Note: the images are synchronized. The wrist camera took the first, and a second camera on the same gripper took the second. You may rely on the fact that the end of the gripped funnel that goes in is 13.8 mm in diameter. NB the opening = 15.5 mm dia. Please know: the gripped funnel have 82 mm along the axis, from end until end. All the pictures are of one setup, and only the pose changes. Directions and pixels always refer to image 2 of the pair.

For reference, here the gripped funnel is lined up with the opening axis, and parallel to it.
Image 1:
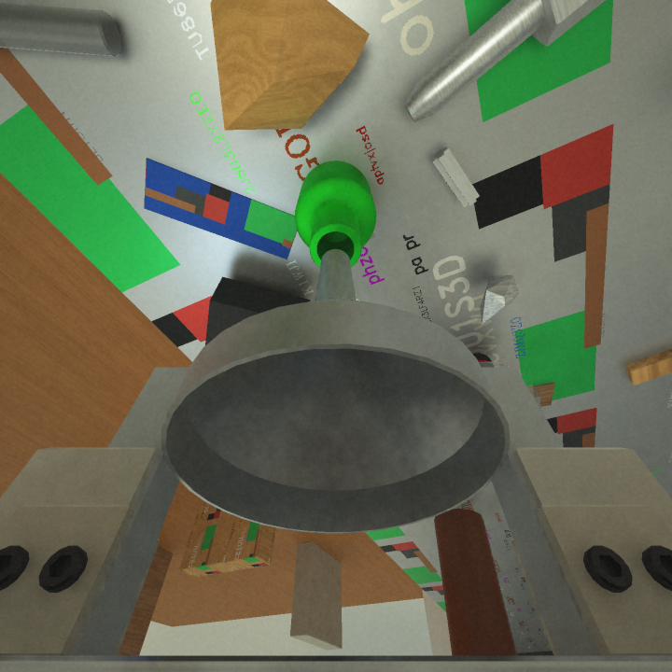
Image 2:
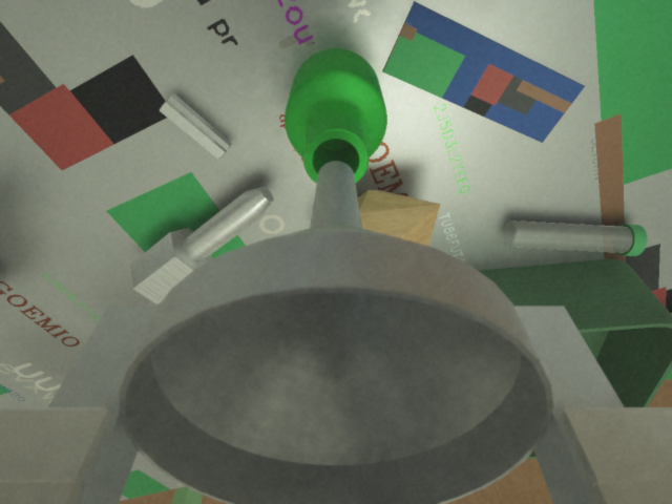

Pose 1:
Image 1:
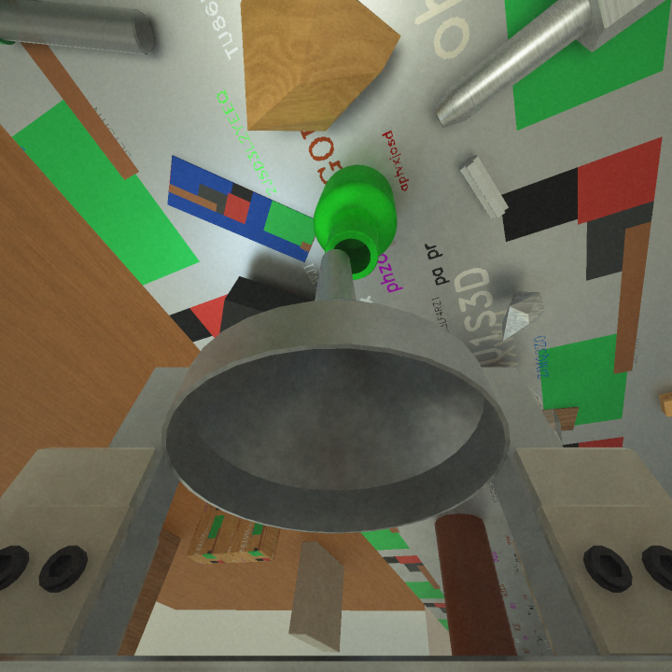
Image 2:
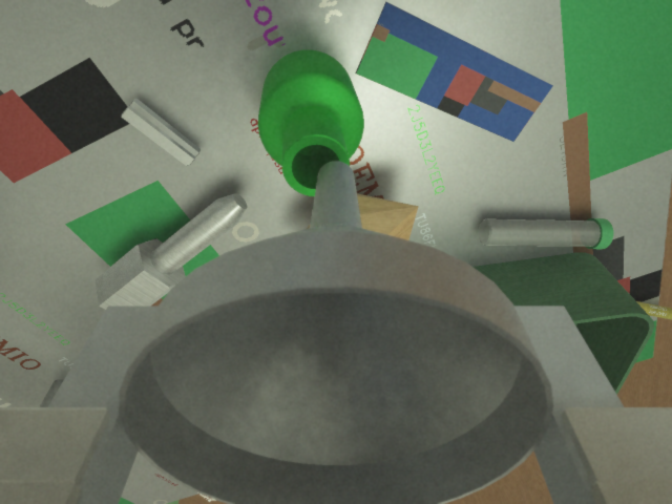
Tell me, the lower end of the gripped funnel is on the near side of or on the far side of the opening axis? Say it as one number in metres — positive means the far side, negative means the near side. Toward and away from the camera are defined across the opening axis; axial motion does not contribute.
0.001
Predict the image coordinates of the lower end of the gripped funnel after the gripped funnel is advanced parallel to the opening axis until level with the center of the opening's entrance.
(334, 168)
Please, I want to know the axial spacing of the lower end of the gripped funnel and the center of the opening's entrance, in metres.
0.006 m

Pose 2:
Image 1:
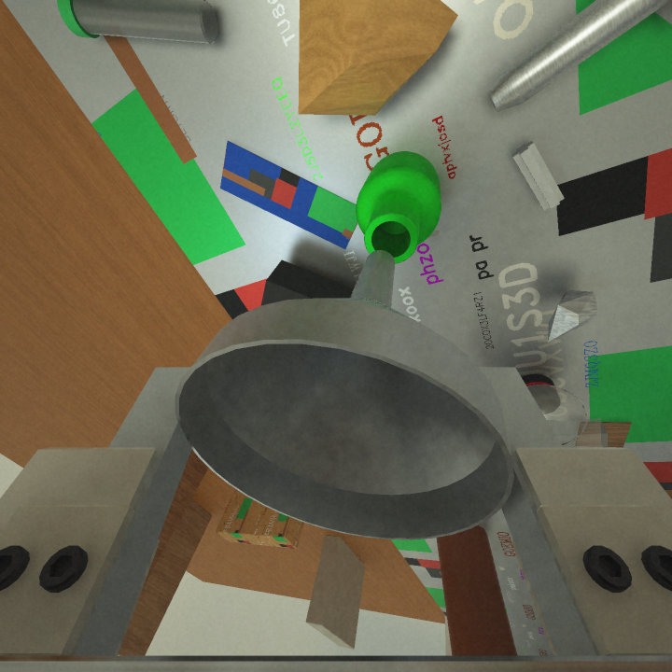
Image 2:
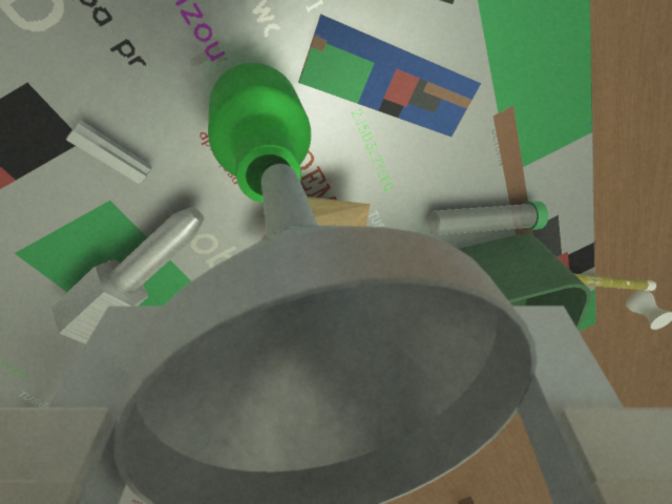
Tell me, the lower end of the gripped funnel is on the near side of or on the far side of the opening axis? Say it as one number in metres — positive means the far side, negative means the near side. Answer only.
-0.004
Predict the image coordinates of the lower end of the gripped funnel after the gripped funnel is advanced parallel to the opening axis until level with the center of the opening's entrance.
(275, 163)
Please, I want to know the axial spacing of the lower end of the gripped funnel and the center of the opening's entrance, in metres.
0.012 m

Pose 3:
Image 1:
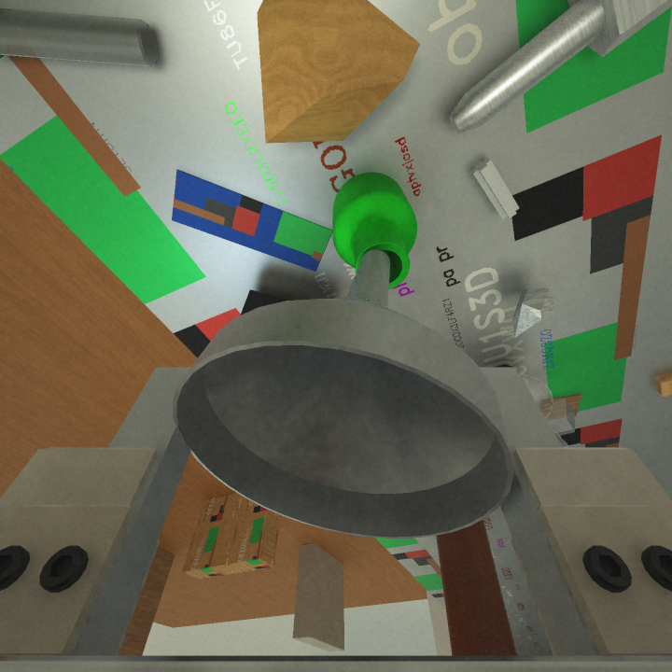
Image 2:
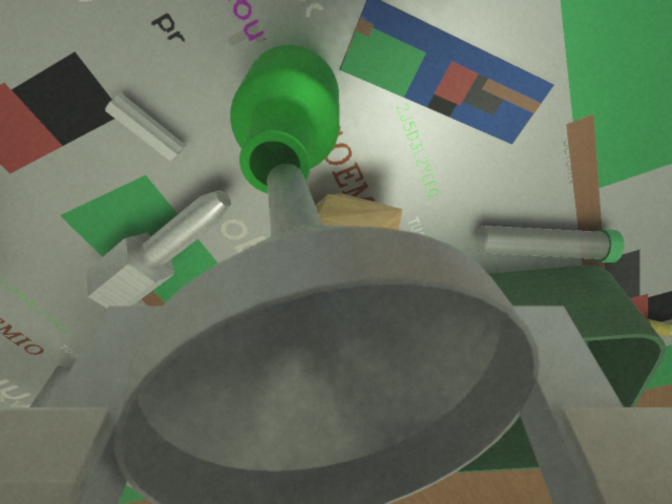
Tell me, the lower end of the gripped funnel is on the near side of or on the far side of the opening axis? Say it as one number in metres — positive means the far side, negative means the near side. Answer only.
0.003
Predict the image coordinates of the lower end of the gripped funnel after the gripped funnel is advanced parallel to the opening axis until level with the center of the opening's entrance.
(286, 176)
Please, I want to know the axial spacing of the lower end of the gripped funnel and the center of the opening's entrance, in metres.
0.003 m
